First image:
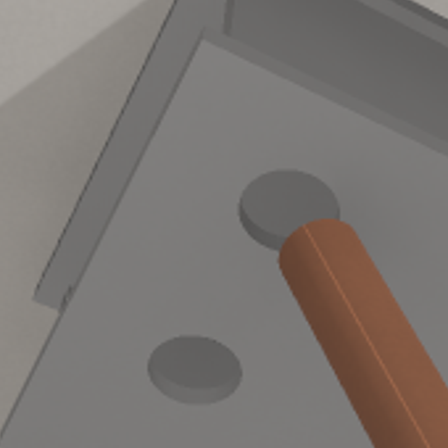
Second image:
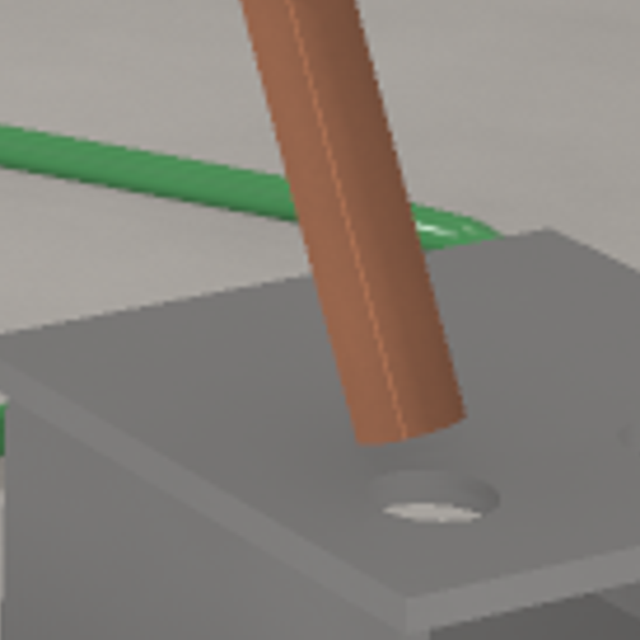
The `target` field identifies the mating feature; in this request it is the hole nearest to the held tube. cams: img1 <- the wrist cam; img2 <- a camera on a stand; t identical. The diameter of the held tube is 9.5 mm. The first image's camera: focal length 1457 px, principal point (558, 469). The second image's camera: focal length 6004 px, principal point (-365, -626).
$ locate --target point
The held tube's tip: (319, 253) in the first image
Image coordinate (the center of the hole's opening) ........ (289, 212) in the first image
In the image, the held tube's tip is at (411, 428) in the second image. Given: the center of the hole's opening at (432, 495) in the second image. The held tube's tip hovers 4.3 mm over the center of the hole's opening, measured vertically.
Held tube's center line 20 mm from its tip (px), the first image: (383, 368)
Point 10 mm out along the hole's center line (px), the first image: (286, 265)
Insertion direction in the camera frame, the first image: [-0.10, -0.70, 0.70]
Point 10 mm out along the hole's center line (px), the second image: (437, 381)
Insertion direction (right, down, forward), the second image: [-0.01, 0.98, 0.20]
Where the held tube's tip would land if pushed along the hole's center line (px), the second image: (409, 477)
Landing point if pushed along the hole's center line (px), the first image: (319, 230)
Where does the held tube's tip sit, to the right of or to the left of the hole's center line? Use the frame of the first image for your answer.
Right
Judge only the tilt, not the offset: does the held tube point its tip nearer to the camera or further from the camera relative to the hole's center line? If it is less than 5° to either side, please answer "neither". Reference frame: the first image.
neither
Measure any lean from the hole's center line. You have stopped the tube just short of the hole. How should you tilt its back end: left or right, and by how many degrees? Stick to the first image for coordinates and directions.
Left, 20°
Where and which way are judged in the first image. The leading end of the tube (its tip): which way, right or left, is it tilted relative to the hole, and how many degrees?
Left, 20°
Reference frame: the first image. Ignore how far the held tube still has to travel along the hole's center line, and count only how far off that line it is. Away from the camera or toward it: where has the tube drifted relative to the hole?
Away from it
